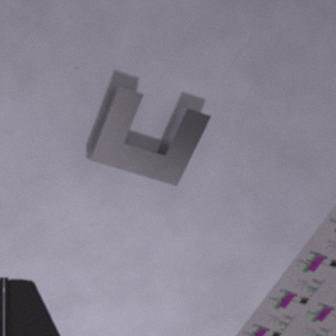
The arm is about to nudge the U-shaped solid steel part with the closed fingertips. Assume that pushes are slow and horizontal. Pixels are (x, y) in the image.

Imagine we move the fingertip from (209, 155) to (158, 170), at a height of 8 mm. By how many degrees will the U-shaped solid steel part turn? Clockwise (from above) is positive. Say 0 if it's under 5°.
22
